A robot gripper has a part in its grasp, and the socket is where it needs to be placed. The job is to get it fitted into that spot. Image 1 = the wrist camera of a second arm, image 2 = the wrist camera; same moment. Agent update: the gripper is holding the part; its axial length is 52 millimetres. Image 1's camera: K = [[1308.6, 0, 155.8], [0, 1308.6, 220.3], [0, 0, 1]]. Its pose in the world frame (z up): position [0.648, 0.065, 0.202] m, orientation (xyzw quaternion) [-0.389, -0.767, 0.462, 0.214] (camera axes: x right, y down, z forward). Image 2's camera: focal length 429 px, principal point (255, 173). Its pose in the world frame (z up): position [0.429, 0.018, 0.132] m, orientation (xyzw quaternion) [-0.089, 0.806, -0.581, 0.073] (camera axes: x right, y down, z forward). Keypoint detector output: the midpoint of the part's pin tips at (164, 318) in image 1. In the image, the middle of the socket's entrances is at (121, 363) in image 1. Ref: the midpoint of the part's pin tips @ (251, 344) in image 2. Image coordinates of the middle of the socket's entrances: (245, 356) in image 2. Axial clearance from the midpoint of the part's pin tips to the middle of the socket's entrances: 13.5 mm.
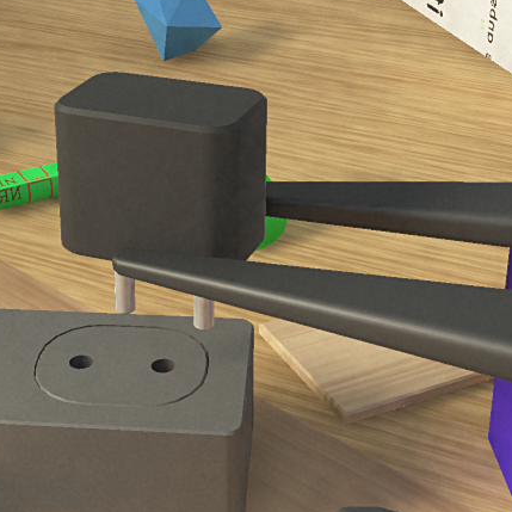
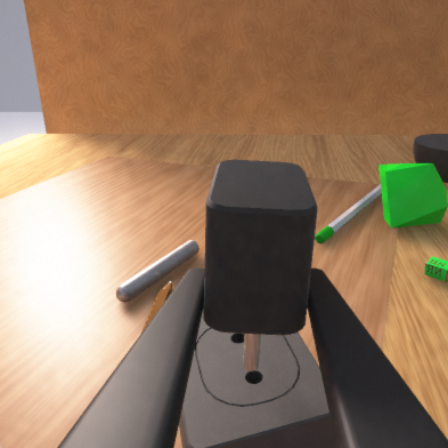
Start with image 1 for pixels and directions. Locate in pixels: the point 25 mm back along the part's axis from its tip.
(162, 216)
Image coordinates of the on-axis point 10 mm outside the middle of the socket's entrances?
(119, 327)
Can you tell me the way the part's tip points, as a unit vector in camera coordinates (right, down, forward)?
[0.02, 0.91, 0.42]
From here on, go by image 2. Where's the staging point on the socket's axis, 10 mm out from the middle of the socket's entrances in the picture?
(245, 331)
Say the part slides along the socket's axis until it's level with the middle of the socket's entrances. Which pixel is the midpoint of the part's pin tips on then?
(251, 379)
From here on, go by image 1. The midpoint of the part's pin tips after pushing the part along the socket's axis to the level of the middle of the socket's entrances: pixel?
(166, 368)
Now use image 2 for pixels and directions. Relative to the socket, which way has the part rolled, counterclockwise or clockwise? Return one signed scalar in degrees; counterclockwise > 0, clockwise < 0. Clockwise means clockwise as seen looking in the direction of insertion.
-17
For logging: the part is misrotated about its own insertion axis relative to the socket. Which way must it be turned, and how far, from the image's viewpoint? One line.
counterclockwise 17 degrees
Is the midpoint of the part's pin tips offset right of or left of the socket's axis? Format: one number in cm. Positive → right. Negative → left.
+0.18
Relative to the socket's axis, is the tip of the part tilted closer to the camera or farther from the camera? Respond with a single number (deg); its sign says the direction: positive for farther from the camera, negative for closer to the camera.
-1
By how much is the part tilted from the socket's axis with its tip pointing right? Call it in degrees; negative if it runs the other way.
-4
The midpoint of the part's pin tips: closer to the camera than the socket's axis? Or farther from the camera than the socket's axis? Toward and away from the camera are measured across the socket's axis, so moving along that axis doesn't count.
closer
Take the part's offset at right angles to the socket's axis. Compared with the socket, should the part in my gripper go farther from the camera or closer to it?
It should go farther from the camera.
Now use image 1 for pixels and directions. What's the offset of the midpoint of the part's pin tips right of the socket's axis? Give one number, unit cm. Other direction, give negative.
+1.00
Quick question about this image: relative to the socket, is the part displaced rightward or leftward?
It's displaced rightward.
